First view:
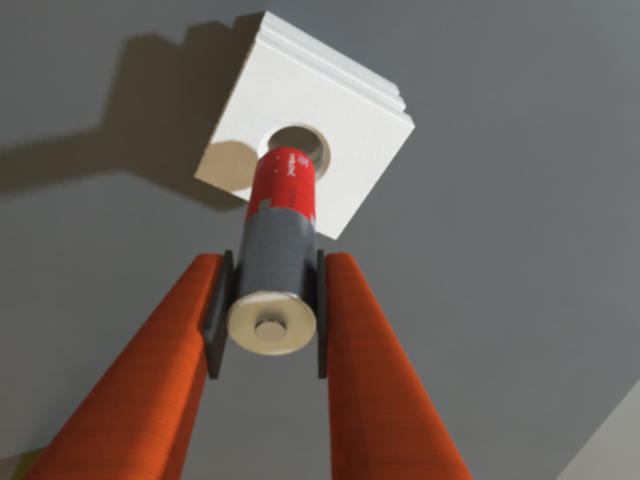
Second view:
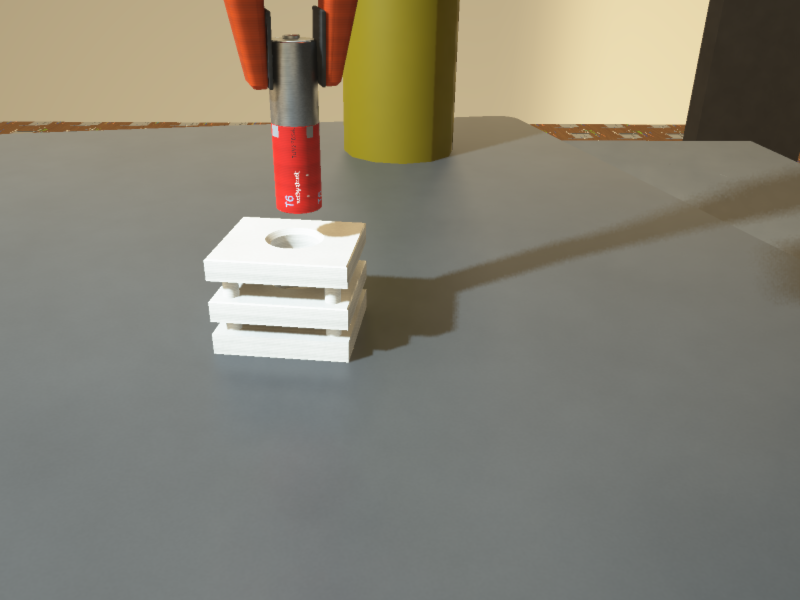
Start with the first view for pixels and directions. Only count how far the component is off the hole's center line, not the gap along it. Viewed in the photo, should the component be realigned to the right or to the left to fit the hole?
Right
